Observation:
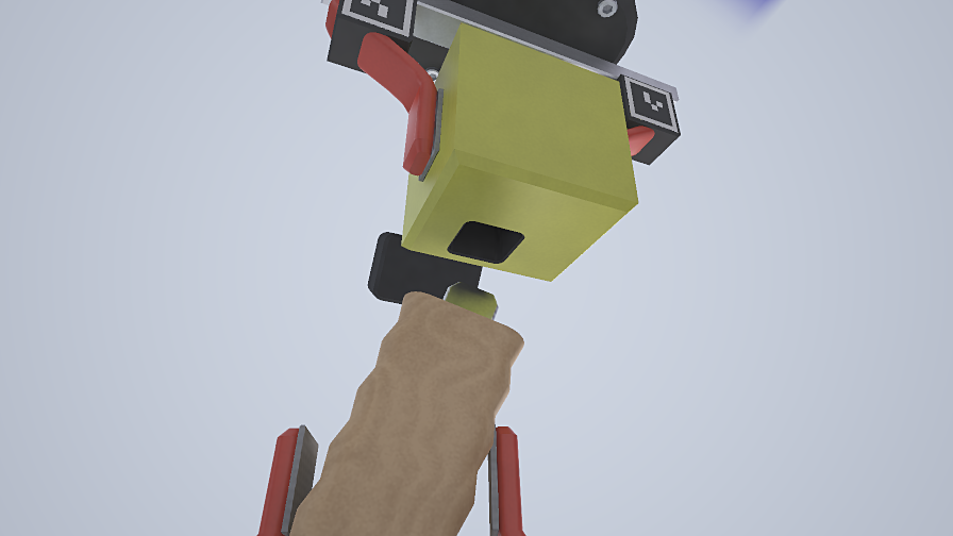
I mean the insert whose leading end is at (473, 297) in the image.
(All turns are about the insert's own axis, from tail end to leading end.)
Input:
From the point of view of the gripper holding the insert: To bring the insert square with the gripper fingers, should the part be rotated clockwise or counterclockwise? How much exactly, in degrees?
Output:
12° counterclockwise
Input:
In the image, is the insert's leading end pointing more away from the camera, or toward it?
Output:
Away
